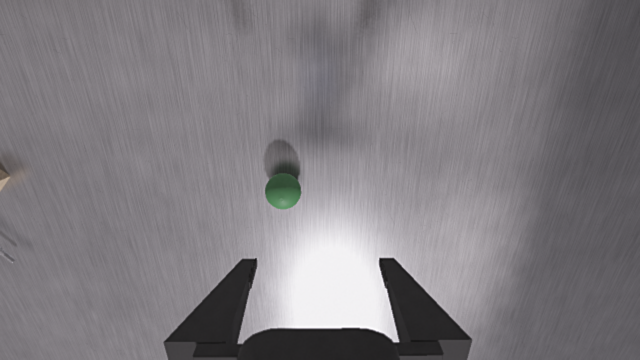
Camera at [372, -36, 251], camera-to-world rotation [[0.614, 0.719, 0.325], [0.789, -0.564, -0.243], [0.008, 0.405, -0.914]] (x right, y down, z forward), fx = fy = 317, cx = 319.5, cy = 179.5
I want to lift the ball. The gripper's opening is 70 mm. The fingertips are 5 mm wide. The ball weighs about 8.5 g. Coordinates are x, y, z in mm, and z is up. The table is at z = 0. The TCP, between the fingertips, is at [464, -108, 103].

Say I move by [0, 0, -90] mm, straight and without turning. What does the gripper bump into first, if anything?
The ball

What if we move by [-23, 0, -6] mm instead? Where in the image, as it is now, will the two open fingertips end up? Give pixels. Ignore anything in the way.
[231, 228] and [354, 228]

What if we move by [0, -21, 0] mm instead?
[230, 279] and [348, 278]

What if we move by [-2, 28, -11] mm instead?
[293, 222] and [412, 222]

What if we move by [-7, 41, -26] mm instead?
[306, 193] and [420, 193]

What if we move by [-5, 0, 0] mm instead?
[251, 255] and [373, 254]

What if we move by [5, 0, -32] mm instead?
[270, 236] and [374, 235]

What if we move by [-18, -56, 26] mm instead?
[147, 324] and [280, 323]

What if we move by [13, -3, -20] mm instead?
[272, 255] and [380, 255]
